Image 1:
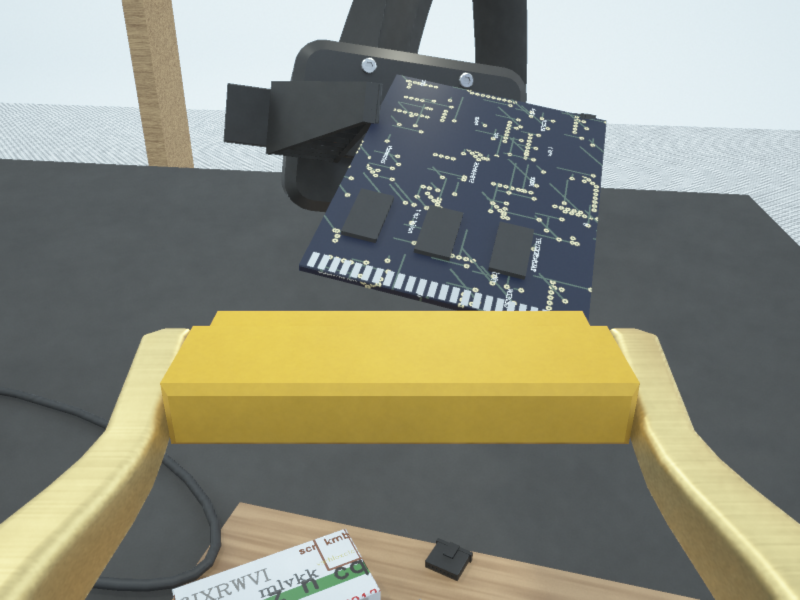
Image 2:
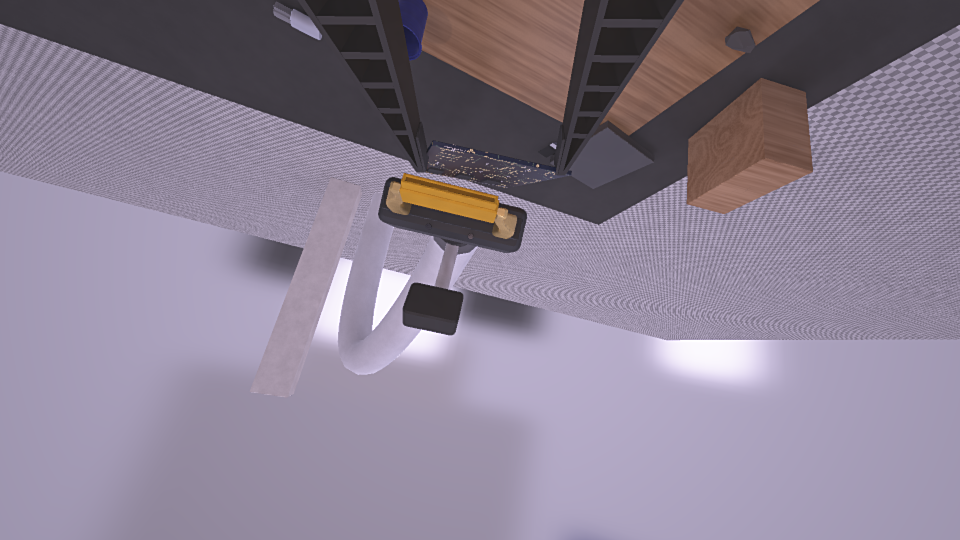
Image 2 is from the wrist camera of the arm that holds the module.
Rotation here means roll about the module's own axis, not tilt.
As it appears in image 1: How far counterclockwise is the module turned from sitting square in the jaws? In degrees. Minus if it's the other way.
7

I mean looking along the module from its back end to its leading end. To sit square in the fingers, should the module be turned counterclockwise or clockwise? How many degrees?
7° counterclockwise

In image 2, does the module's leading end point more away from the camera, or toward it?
away

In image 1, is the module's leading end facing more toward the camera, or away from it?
toward

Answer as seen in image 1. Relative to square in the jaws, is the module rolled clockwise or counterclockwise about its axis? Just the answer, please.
counterclockwise

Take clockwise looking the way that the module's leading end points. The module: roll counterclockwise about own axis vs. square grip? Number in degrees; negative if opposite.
-7
